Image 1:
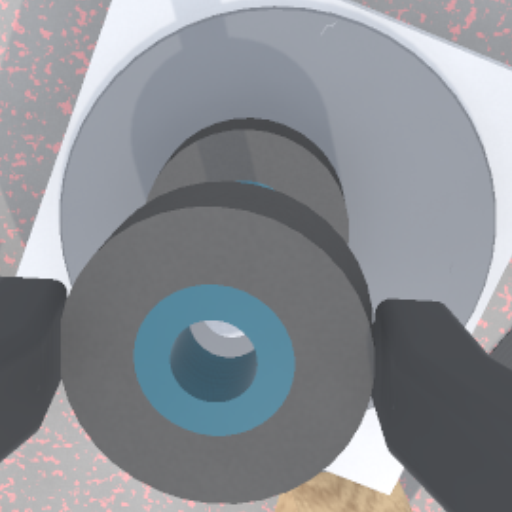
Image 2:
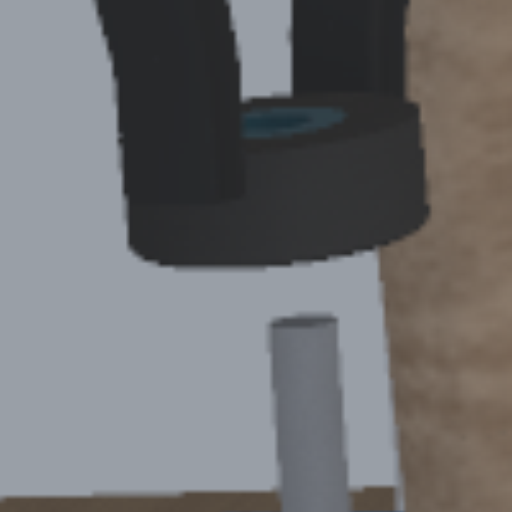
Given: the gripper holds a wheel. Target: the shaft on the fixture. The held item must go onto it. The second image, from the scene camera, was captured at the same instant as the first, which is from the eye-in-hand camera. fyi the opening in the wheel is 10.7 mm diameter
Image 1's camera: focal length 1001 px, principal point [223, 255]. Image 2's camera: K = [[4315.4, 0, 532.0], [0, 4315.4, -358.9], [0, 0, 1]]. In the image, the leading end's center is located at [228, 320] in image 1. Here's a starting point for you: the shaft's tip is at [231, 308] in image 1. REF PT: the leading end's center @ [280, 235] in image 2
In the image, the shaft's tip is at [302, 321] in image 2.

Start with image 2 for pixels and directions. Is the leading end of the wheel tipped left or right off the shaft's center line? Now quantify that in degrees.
1° right

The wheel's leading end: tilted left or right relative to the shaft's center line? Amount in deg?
1° right

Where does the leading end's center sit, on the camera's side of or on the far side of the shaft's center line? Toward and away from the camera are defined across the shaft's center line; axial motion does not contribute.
Far side
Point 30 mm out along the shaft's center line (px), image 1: [215, 395]
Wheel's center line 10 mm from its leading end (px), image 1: [218, 347]
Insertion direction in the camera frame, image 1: [0.07, -0.29, 0.96]
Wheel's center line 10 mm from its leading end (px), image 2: [272, 158]
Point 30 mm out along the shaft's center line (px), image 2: [285, 87]
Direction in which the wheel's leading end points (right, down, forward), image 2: [0.09, 0.99, 0.08]
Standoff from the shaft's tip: 11.1 mm
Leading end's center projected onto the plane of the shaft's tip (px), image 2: [286, 321]
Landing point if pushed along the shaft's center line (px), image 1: [232, 293]
